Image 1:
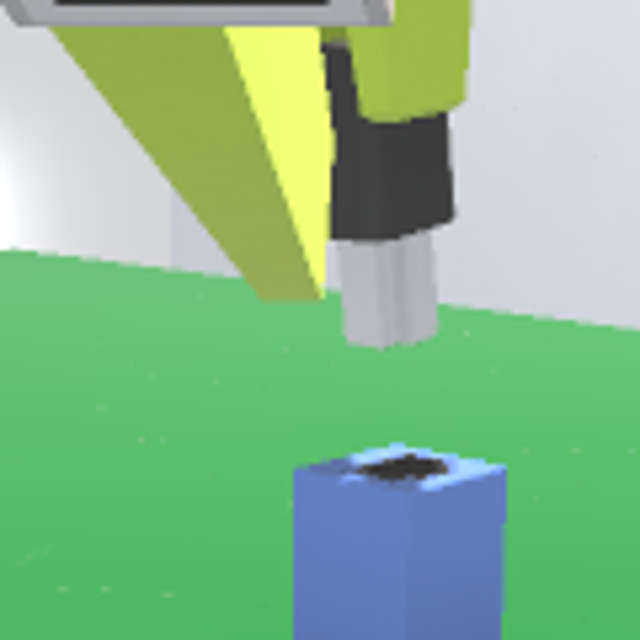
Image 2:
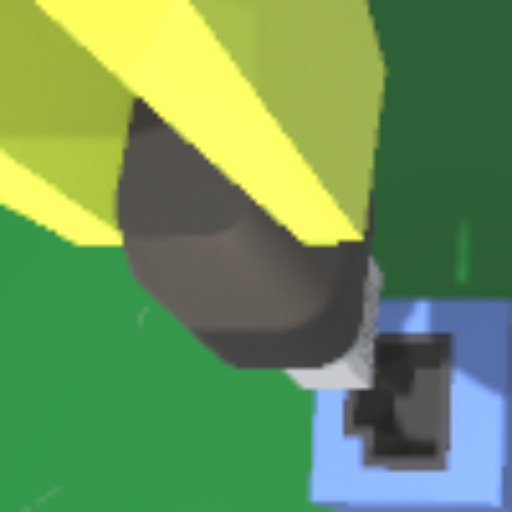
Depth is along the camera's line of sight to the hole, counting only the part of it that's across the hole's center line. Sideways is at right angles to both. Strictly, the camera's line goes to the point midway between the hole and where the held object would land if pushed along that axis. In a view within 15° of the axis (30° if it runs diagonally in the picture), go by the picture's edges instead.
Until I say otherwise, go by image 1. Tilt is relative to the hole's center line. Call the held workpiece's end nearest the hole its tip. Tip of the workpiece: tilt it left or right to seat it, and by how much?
Left by 5°
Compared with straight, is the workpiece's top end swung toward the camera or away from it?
The top end is swung toward the camera.
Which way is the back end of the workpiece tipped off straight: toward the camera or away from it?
The back end is tipped toward the camera.
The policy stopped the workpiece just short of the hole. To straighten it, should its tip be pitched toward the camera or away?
Its tip should be pitched toward the camera.
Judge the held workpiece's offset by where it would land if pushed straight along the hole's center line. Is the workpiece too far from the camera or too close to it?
Too close to the camera, by 3.5 mm.
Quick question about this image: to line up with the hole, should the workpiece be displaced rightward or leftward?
It should be displaced rightward.
